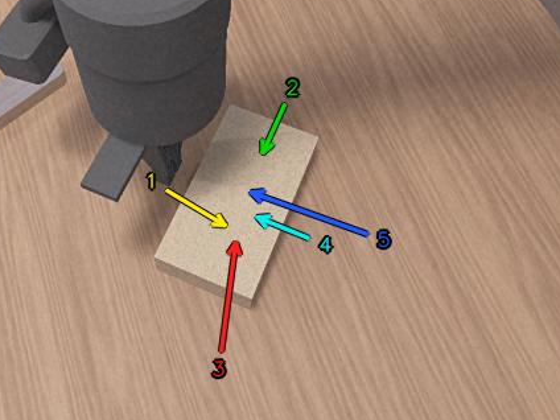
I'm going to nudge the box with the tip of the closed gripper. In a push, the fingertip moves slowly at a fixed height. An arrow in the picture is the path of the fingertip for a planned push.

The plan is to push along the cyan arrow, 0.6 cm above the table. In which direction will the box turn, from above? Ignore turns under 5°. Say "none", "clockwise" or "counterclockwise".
none
